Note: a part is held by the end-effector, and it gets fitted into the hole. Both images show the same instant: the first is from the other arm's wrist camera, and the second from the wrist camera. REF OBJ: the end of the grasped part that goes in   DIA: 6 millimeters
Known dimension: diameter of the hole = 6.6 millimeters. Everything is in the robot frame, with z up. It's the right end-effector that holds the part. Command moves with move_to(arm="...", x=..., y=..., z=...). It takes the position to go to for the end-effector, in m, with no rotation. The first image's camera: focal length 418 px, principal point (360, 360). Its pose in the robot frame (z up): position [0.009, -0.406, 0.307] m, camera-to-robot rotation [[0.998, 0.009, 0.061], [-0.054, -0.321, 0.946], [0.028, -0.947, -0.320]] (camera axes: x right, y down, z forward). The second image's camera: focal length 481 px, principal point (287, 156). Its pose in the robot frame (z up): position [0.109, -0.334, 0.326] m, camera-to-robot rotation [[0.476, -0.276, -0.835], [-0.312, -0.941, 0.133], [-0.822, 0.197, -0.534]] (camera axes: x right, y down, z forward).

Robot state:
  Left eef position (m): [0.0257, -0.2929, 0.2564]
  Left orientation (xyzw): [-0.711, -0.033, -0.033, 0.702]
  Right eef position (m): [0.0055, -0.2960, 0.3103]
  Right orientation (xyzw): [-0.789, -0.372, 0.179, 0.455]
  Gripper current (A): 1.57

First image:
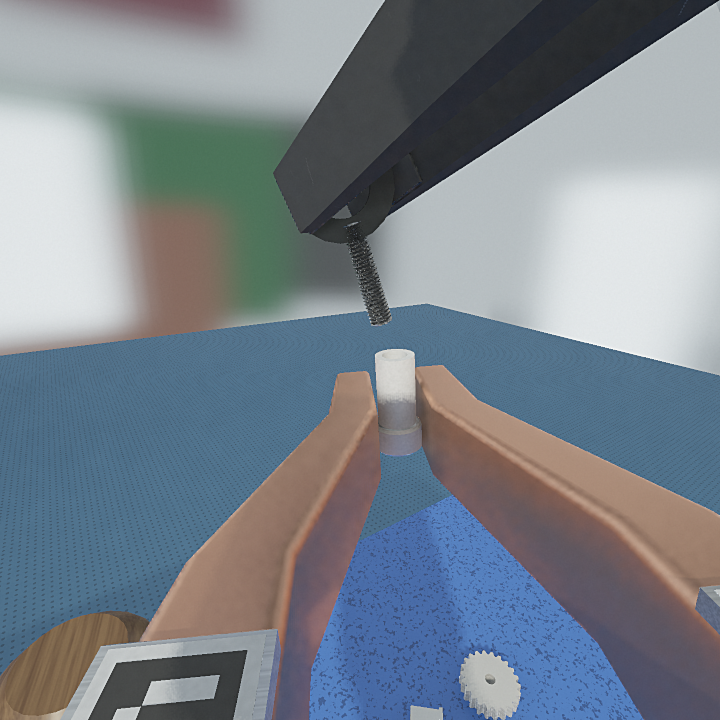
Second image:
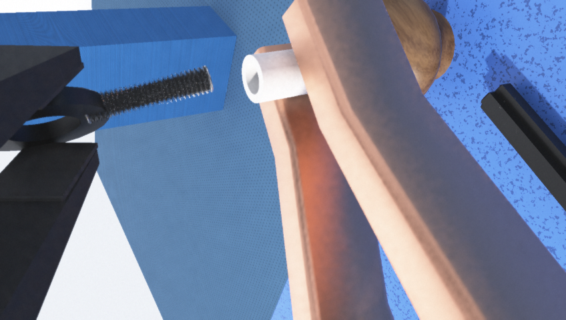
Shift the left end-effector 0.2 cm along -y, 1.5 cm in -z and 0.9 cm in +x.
move_to(arm="left", x=0.0347, y=-0.2949, z=0.2414)
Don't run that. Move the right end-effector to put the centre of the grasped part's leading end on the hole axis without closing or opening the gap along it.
move_to(arm="right", x=0.0082, y=-0.2986, z=0.3106)
